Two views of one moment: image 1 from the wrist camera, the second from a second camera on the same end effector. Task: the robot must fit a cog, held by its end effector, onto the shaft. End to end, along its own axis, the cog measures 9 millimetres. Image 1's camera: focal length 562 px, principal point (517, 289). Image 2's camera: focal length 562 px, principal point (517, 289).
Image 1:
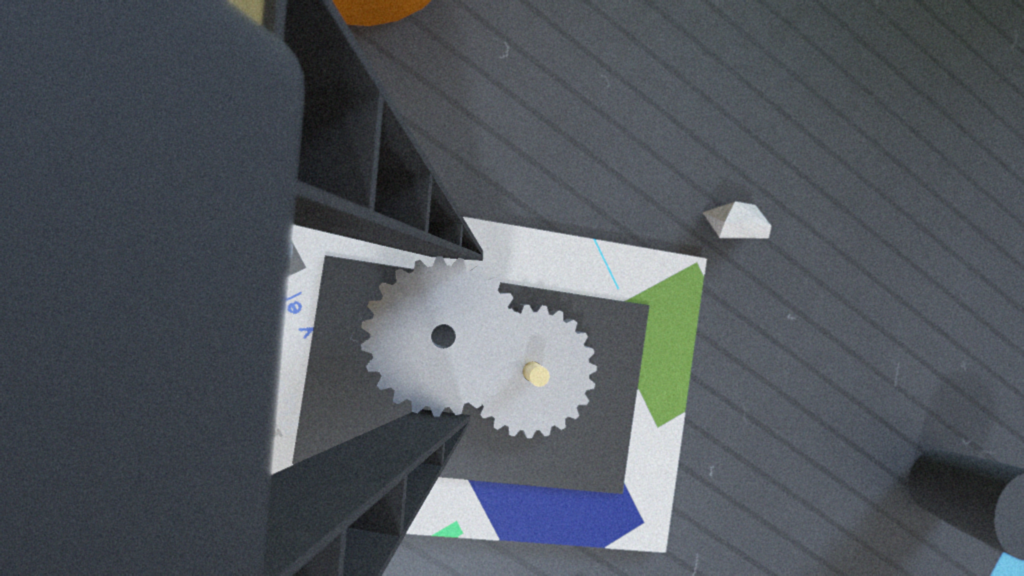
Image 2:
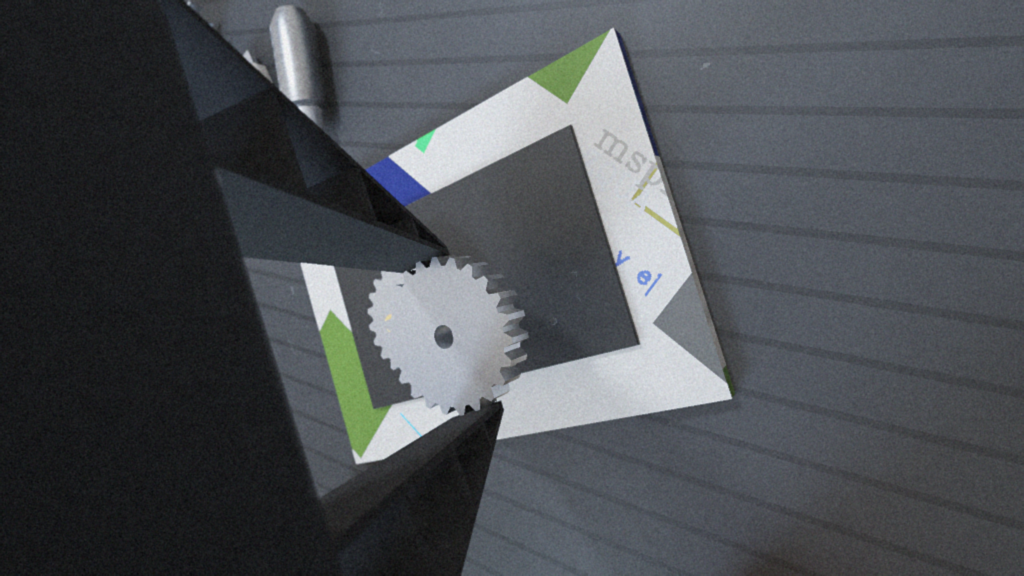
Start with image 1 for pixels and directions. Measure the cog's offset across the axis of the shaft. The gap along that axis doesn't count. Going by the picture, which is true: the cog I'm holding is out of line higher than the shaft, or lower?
higher
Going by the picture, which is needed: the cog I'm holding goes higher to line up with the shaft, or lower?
lower
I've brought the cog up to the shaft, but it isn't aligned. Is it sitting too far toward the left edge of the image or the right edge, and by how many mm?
The left edge, 34 mm
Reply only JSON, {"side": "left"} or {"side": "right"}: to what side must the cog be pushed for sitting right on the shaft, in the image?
{"side": "right"}
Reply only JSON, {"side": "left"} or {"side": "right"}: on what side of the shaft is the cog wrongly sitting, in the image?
{"side": "left"}
